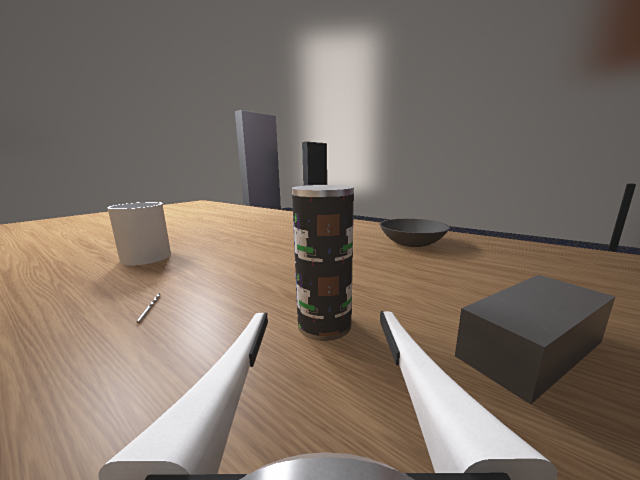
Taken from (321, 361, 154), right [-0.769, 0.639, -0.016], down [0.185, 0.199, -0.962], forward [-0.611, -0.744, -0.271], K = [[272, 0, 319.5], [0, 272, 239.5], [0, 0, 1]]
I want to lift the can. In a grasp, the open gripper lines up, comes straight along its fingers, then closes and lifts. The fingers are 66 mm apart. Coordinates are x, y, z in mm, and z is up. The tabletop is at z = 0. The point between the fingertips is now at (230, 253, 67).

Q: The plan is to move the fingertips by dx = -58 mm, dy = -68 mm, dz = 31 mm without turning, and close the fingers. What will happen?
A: It's held firmly, and lifts cleanly.
